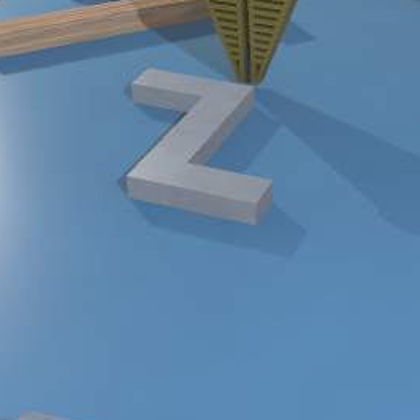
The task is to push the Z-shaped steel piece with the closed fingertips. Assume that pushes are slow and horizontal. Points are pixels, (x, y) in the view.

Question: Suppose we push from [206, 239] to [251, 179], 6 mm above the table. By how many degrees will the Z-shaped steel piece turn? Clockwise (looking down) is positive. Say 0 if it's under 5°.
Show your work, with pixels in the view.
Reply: In the view, it goes mostly up.
The center of mass is at [196, 137].
The push's line passes right of the center of mass.
Pushing up, right of the center of mass, turns it counterclockwise.
Answer: -13
